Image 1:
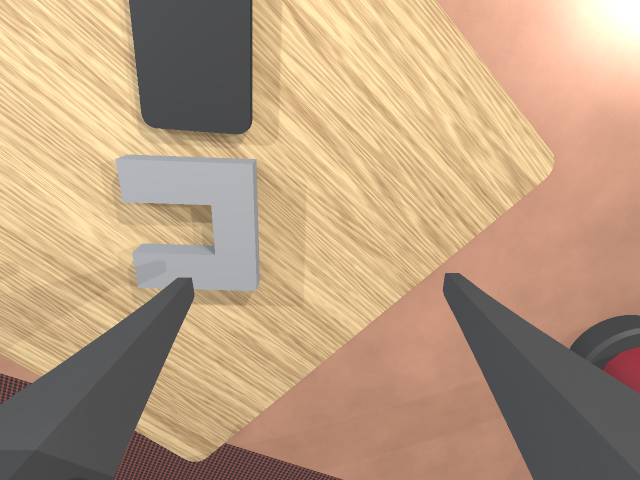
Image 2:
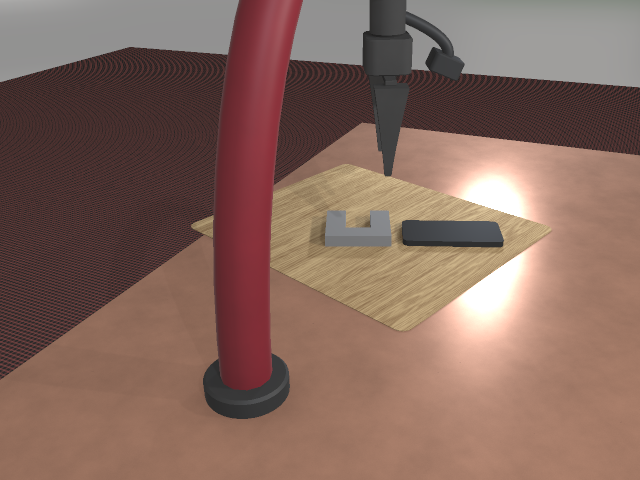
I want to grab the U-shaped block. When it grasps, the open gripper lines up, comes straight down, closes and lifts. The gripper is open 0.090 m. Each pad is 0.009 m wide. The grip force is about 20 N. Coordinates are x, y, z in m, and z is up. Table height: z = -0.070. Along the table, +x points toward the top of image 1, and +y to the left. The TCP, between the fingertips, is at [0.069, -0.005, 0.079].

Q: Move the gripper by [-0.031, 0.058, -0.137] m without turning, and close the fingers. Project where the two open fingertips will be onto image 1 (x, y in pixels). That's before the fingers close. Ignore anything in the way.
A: [177, 227] and [300, 226]

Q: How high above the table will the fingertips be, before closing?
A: 0.011 m

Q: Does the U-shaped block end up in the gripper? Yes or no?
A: Yes
